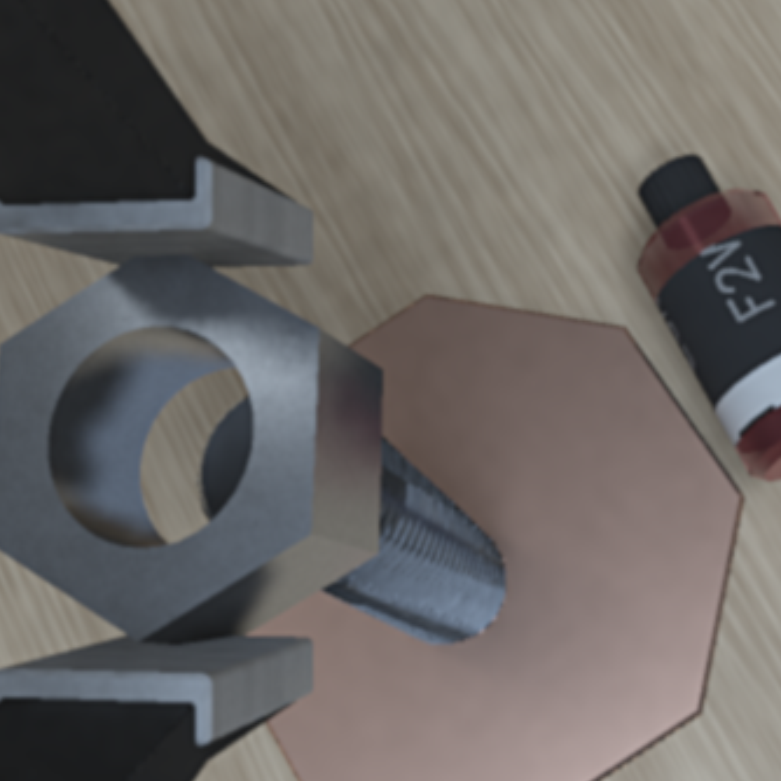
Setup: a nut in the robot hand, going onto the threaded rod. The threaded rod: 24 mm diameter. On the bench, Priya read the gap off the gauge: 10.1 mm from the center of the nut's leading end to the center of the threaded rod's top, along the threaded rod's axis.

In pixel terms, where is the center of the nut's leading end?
(232, 465)
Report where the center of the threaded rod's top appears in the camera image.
(281, 467)
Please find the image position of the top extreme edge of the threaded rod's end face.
(285, 386)
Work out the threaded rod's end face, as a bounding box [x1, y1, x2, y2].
[201, 386, 364, 550]
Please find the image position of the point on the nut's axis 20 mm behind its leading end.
(151, 436)
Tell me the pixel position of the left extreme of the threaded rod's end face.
(201, 470)
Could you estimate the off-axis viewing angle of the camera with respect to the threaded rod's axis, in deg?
24 degrees
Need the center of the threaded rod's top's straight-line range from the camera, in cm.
19.4 cm
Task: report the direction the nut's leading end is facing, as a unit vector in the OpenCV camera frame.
[0.22, 0.17, 0.96]
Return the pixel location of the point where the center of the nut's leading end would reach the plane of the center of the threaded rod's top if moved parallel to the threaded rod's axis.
(260, 484)
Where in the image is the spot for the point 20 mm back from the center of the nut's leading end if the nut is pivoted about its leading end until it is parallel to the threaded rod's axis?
(165, 423)
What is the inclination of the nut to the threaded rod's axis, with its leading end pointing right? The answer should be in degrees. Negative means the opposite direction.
5
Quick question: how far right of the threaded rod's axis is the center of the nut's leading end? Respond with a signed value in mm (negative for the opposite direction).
-2.7
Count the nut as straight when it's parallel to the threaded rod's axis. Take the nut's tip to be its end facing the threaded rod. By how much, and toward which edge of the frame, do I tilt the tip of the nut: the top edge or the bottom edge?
4° toward the bottom edge
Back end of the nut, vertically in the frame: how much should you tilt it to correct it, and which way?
4°, up
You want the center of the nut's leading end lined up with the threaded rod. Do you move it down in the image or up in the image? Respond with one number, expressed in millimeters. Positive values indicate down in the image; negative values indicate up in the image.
-2.1
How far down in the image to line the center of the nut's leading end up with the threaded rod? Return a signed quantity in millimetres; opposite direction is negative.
-2.1
